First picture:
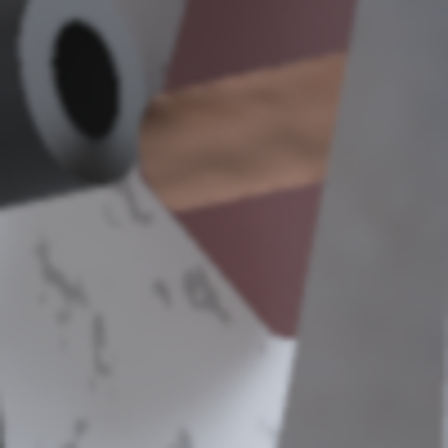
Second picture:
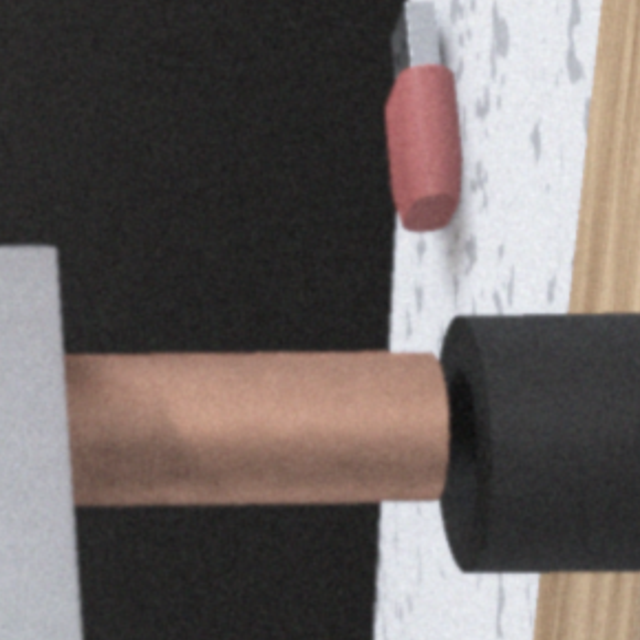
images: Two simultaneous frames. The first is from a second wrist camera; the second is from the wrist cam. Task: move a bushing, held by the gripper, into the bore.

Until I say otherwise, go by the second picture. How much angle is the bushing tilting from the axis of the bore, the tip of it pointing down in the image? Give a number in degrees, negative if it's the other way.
0
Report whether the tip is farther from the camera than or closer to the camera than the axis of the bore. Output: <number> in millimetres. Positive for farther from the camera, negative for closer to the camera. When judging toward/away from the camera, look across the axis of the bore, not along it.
-7
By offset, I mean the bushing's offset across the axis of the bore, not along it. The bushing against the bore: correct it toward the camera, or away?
away
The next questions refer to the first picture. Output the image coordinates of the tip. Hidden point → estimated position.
(170, 152)
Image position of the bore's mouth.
(87, 79)
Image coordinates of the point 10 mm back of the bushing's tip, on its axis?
(297, 123)
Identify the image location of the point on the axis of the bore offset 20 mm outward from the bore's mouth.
(348, 15)
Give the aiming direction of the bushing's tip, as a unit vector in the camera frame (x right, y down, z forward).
[-0.93, 0.23, 0.29]
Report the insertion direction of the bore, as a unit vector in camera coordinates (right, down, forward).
[-0.93, 0.23, 0.30]
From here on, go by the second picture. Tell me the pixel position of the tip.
(431, 426)
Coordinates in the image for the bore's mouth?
(460, 443)
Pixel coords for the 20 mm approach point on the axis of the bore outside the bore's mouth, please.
(118, 448)
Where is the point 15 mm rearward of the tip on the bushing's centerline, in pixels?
(158, 429)
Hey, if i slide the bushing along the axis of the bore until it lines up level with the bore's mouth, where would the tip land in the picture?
(489, 425)
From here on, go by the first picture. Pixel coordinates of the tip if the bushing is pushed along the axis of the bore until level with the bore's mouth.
(131, 161)
